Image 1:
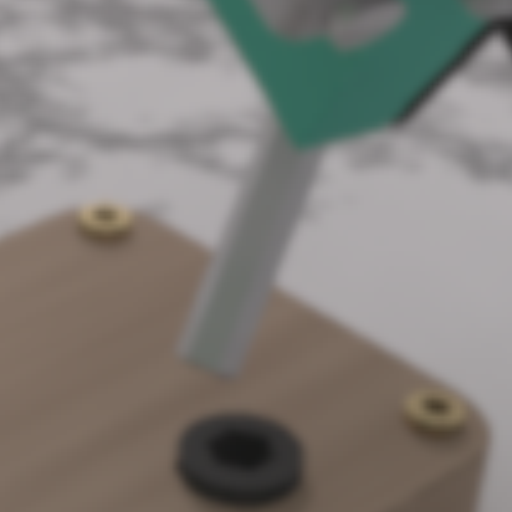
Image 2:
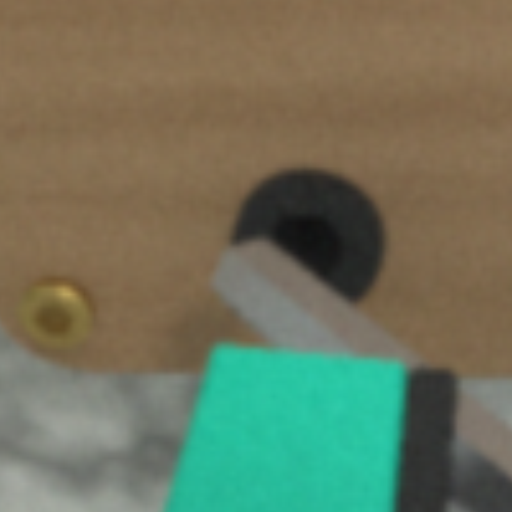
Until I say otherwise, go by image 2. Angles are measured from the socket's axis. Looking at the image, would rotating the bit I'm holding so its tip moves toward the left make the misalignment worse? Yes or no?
Yes
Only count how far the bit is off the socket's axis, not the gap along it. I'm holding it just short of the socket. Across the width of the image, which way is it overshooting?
To the left.
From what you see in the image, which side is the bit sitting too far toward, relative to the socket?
The left
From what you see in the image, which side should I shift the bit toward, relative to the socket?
The right
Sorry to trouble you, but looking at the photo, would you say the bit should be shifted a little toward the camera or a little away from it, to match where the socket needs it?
away
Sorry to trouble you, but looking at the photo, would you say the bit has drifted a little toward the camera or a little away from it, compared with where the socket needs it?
toward
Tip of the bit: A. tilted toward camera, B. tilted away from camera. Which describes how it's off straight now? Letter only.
B
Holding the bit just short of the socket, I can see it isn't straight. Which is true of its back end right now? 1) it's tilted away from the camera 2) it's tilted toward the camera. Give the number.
2
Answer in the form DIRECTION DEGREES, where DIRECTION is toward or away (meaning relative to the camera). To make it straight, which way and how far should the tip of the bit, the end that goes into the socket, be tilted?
toward 21
